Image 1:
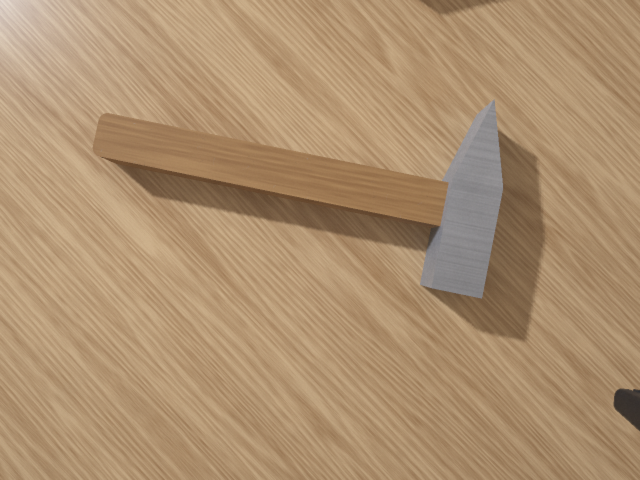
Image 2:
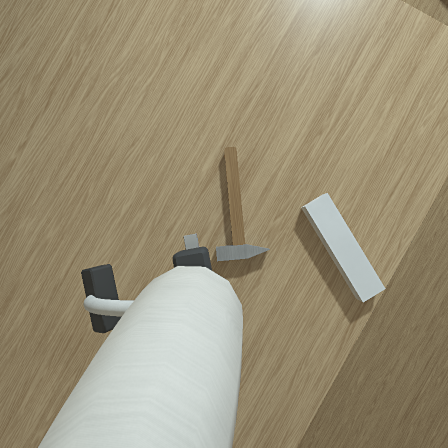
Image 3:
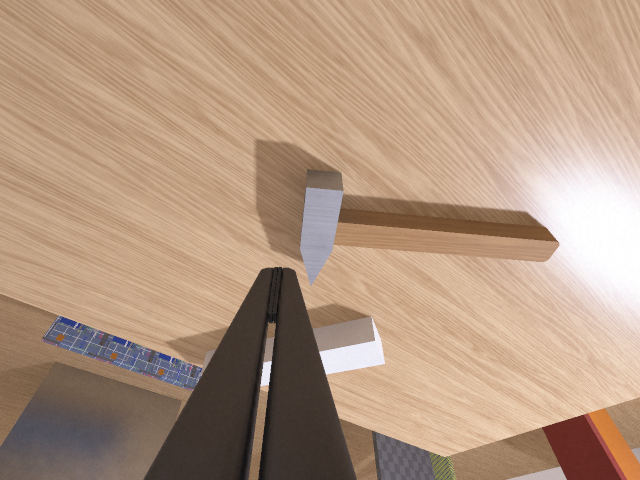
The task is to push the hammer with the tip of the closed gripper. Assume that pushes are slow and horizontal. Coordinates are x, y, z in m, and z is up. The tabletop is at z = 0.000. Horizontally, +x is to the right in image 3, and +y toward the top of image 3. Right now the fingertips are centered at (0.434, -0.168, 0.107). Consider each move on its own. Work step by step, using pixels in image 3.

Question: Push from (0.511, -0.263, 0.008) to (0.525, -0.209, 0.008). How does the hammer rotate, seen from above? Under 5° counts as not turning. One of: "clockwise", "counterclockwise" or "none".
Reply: Center of mass: (332, 225)
Path: (398, 264) to (431, 207)
Looking along the push, its line passes 0.061 m right of the center of mass.
Pushing on the right turns it counterclockwise.
Answer: counterclockwise

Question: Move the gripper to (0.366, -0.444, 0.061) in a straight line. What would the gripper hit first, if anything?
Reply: Path of the gripper's tip: (278, 271) to (237, 428)
Height above the table: 0.107 m to 0.061 m
Nothing is in the way.
Answer: Nothing

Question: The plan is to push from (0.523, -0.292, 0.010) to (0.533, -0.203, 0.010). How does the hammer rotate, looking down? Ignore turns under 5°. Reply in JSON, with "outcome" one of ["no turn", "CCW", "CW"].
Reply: Center of mass: (332, 225)
Path: (407, 290) to (446, 201)
Looking along the push, its line passes 0.072 m right of the center of mass.
Pushing on the right turns it counterclockwise.
Answer: {"outcome": "CCW"}

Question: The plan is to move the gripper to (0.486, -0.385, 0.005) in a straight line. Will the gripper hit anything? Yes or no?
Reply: Path of the gripper's tip: (278, 271) to (355, 346)
Height above the table: 0.107 m to 0.005 m
After 0.199 m, a finger hits the bar at (362, 364).
Answer: Yes

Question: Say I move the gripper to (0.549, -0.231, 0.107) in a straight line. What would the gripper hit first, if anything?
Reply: Path of the gripper's tip: (278, 271) to (520, 359)
Height above the table: 0.107 m to 0.107 m
Nothing is in the way.
Answer: Nothing

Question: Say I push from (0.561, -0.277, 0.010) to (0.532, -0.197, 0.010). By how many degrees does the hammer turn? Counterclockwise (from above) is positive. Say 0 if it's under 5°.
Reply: Center of mass: (332, 225)
Path: (457, 277) to (445, 193)
Looking along the push, its line passes 0.077 m right of the center of mass.
Pushing on the right turns it counterclockwise.
Answer: 33

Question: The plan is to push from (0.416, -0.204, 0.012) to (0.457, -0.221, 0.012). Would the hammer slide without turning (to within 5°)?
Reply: Center of mass: (332, 225)
Path: (269, 205) to (329, 225)
The line of the push goes through the center of mass.
That leaves almost no lever to turn it.
Answer: Yes.

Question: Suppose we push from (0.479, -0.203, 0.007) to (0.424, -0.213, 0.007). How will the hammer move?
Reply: Center of mass: (332, 225)
Path: (364, 199) to (281, 211)
Looking along the push, its line passes 0.015 m right of the center of mass.
Pushing on the right turns it counterclockwise.
Answer: It slides, and turns counterclockwise by about 50° (seen from above).
